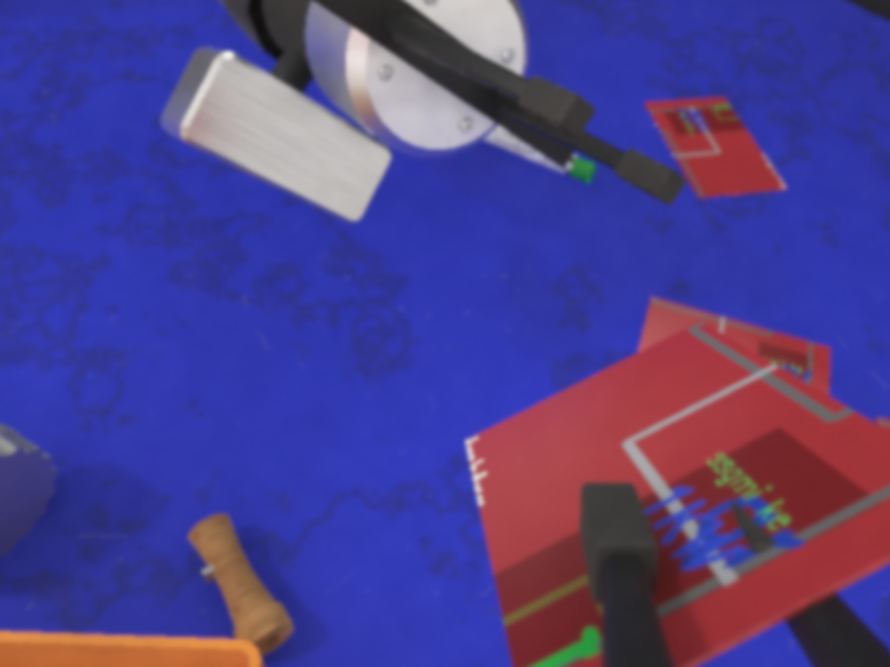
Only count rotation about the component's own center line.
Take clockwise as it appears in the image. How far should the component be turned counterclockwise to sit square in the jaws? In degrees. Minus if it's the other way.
-27

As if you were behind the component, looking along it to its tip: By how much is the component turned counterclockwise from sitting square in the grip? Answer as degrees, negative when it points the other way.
27

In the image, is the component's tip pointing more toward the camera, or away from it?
away

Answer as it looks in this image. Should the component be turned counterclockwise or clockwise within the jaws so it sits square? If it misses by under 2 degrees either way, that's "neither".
clockwise

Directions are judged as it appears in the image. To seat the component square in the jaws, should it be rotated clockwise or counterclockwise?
clockwise
